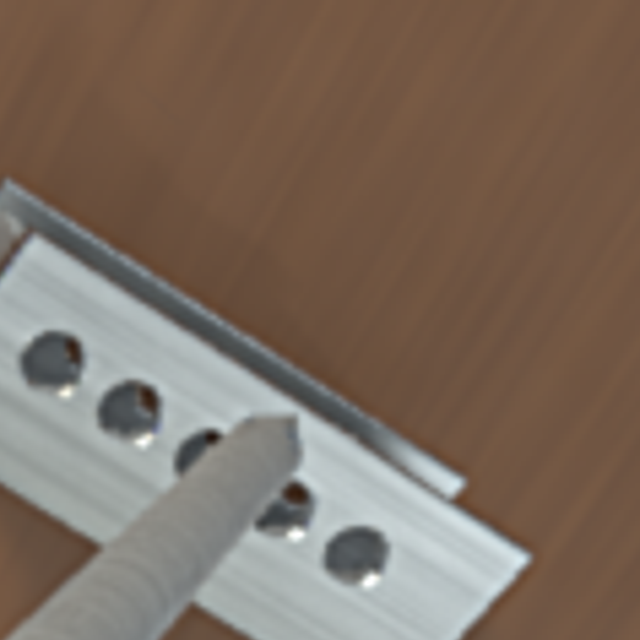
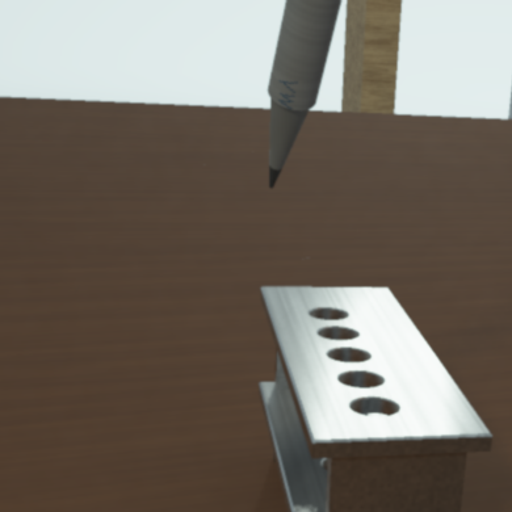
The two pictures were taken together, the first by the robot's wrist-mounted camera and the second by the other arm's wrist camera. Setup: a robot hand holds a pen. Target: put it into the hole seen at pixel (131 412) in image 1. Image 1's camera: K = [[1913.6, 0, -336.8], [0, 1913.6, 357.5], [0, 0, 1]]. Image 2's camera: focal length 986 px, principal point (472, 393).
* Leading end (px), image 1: (295, 416)
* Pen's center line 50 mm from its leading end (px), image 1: (192, 527)
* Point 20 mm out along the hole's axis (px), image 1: (165, 477)
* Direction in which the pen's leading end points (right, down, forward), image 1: [0.47, -0.16, 0.87]
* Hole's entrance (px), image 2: (361, 379)
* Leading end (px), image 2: (271, 186)
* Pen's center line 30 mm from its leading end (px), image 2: (308, 25)
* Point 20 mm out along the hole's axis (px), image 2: (367, 274)
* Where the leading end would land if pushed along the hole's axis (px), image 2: (266, 379)
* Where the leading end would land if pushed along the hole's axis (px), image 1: (218, 311)
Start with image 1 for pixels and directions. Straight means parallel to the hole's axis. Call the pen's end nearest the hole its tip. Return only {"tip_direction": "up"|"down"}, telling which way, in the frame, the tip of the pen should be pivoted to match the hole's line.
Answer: {"tip_direction": "up"}
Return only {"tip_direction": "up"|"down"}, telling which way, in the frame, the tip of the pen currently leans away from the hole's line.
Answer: {"tip_direction": "down"}
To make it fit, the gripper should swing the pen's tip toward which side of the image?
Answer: Left
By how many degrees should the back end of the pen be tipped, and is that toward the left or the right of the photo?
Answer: 26°, toward the right.
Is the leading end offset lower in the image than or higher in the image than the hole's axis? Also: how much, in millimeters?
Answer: Higher, 14.0 mm
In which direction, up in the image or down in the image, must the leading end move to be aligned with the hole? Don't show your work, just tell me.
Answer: Down
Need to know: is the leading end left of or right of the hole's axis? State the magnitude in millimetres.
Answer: Right, 9.7 mm
